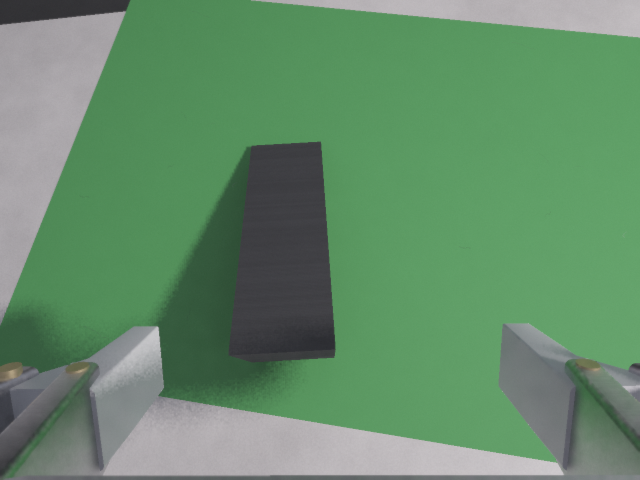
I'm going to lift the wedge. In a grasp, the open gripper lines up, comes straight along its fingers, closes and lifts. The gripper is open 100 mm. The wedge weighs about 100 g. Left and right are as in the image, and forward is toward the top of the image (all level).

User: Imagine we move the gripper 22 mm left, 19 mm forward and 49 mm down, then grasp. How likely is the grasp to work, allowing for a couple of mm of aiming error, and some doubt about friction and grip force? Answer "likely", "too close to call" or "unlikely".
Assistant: likely
